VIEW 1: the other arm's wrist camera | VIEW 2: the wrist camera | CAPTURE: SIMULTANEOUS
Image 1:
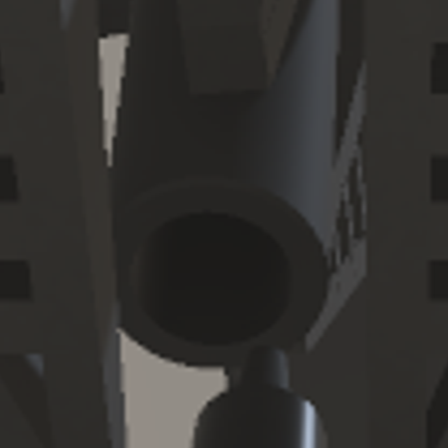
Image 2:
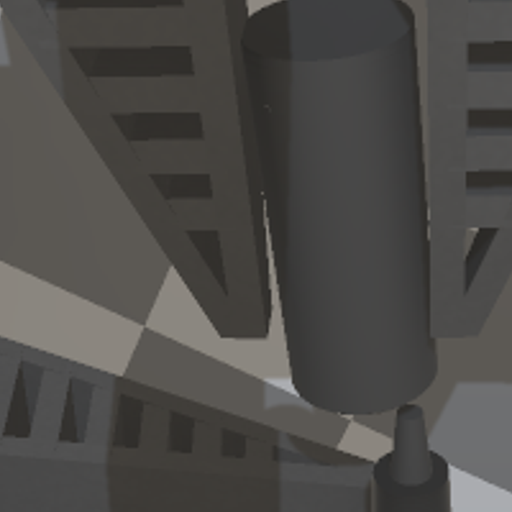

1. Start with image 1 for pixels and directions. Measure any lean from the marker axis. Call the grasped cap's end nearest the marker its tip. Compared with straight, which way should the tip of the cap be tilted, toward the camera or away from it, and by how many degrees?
Toward the camera, 2.7°
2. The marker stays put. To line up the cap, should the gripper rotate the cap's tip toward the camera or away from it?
Rotate the tip 2.7° toward the camera.
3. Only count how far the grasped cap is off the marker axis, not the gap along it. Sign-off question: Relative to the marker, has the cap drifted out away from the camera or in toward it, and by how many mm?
In toward the camera, 3.0 mm
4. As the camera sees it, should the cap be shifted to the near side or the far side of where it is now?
the far side
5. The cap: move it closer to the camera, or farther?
Farther
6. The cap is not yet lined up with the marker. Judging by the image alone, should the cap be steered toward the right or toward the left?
Toward the right
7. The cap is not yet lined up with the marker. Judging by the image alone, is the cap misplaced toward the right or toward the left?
Toward the left
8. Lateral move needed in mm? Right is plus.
3.1 mm
